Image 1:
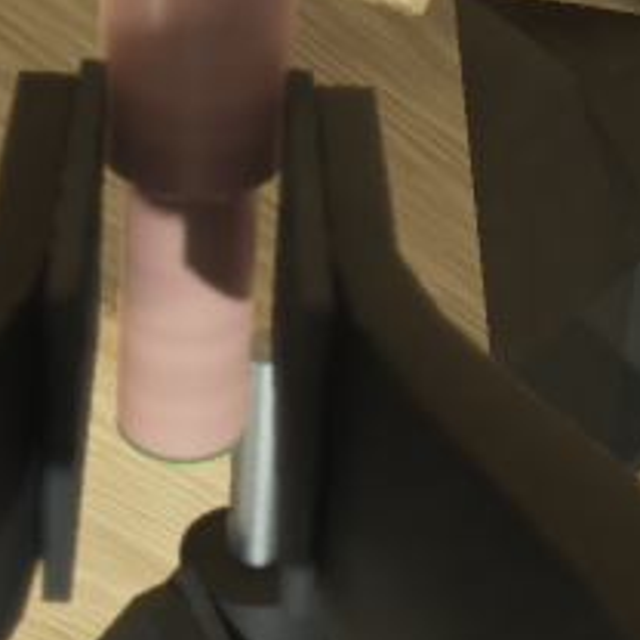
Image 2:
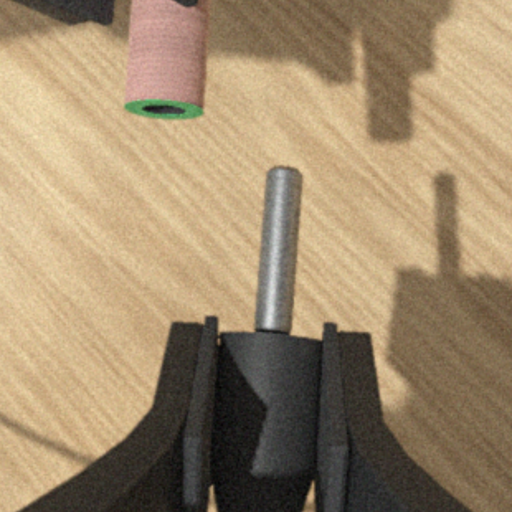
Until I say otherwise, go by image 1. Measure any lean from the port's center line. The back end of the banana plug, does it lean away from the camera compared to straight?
No

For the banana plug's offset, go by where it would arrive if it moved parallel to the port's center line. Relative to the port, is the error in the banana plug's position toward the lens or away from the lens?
Away from the lens

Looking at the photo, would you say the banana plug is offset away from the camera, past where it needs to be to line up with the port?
Yes

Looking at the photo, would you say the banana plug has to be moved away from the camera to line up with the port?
No

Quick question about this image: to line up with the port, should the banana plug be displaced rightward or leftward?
It should be displaced leftward.
